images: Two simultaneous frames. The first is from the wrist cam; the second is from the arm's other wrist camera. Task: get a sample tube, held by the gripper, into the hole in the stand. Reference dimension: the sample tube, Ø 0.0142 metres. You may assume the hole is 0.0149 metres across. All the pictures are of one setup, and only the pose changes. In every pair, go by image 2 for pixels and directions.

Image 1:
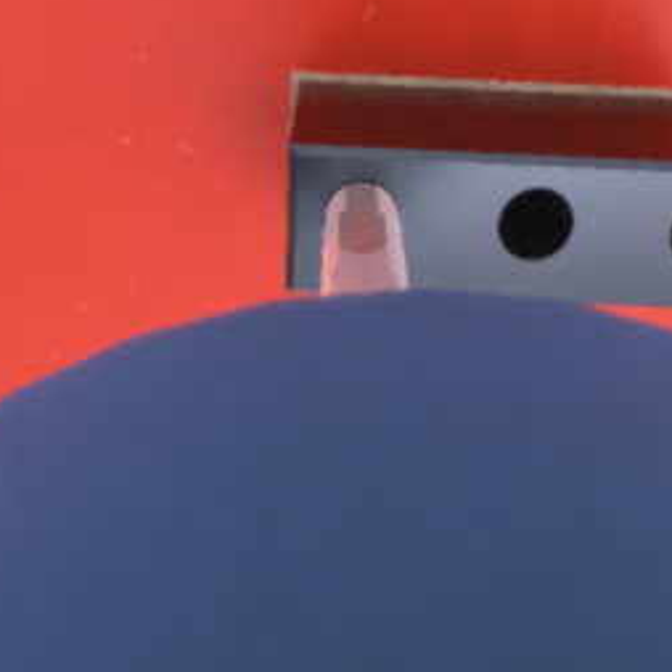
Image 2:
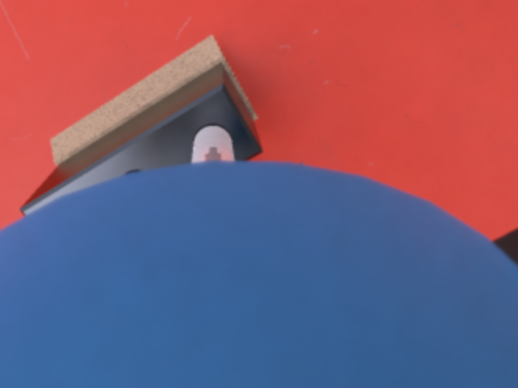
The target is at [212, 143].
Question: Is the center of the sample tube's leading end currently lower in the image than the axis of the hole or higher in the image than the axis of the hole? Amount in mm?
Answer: 0 mm
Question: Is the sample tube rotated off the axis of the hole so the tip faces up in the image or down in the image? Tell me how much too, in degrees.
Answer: 0 degrees
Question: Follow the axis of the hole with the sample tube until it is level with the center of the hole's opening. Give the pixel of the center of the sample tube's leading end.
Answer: [212, 143]

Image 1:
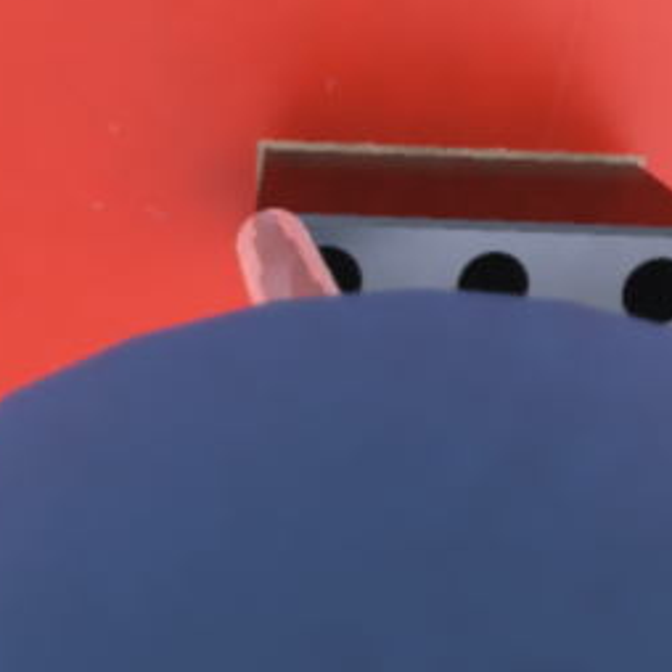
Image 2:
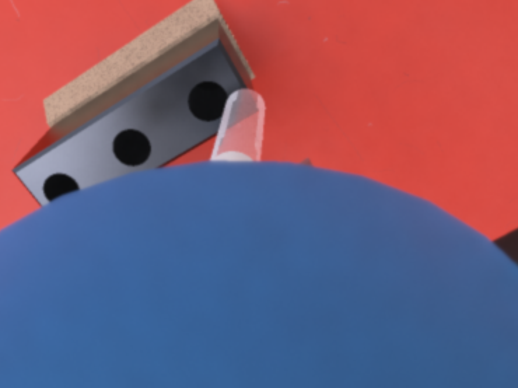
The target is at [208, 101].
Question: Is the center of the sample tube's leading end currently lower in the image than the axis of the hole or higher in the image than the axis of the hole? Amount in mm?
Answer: Lower, 1 mm
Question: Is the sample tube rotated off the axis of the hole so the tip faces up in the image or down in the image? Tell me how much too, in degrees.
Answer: Up, 5 degrees
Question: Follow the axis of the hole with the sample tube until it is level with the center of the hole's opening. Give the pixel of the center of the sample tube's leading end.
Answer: [244, 105]

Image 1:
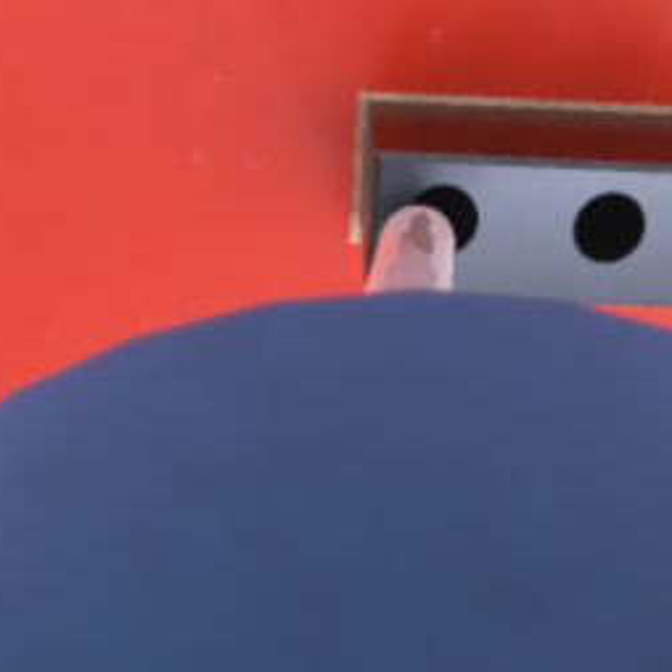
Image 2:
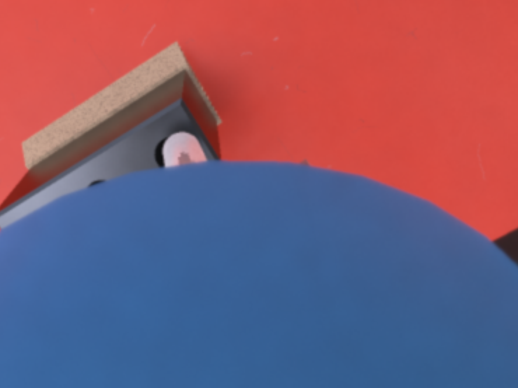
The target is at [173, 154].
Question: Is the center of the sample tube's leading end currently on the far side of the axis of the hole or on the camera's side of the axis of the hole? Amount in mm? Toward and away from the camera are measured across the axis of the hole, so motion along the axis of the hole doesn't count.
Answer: Camera's side, 5 mm
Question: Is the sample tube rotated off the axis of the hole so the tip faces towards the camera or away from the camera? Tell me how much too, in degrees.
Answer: Away, 4 degrees
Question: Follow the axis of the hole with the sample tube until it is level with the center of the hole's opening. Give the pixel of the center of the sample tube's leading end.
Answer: [182, 143]

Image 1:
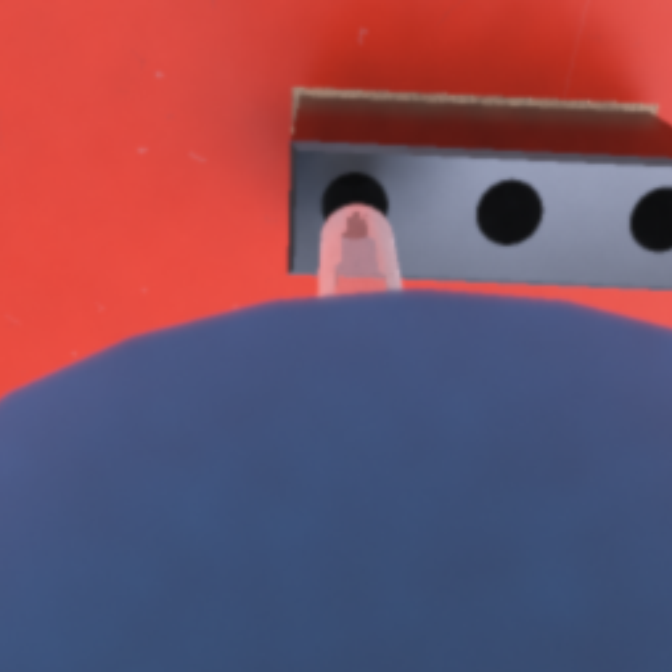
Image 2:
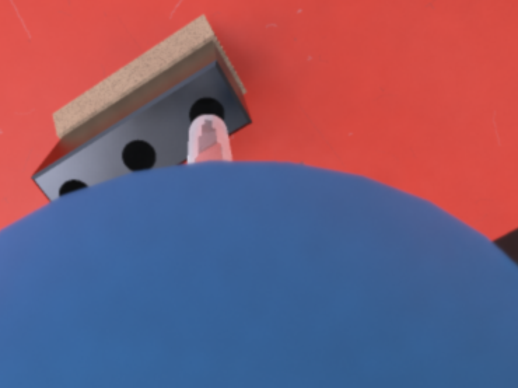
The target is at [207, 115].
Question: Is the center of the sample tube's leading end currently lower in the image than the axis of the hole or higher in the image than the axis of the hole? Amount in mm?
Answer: 0 mm
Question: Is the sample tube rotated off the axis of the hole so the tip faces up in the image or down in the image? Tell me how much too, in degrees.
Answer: 0 degrees
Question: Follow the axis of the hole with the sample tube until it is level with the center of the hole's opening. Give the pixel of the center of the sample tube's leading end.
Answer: [207, 115]
